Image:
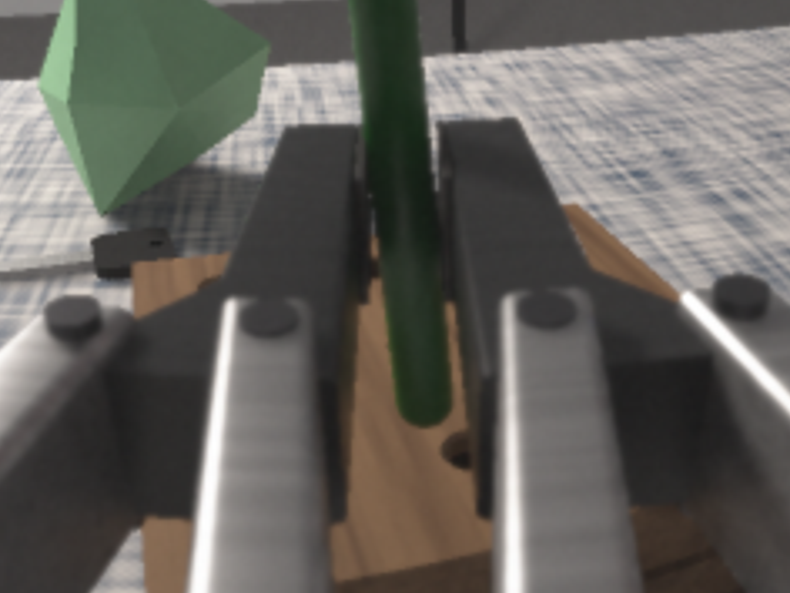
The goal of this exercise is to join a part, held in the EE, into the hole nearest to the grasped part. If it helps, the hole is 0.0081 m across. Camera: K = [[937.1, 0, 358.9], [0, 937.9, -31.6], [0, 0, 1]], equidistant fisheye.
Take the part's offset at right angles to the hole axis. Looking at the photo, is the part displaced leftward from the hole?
Yes

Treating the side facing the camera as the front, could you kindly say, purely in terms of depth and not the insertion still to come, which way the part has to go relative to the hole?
Toward the back

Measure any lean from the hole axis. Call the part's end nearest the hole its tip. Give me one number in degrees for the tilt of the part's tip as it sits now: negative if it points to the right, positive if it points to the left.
-4.0°

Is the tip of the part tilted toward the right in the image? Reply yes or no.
yes
